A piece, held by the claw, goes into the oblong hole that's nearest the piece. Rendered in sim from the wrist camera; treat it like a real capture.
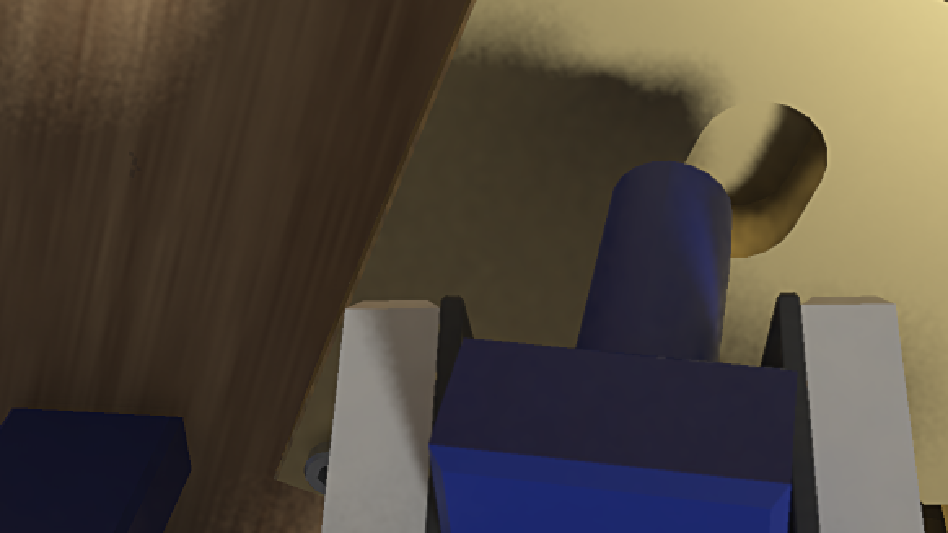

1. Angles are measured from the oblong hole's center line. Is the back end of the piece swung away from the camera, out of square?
Yes

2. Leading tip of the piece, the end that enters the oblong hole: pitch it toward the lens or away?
Away

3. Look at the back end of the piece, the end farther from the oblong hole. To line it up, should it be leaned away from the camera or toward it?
Toward it

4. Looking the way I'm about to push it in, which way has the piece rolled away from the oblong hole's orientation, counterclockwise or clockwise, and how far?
Counterclockwise, 24°.

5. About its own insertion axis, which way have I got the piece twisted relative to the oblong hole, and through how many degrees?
Counterclockwise, through 24 degrees.

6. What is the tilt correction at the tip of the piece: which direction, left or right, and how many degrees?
Left, 6°

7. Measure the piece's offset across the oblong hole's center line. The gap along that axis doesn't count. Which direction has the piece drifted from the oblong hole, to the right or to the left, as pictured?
It has drifted to the left.

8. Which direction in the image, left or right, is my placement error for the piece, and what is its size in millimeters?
Left, 6.5 mm

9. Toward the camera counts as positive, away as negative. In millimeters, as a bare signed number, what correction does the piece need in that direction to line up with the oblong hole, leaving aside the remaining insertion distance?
-3.2

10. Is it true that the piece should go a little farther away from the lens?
Yes
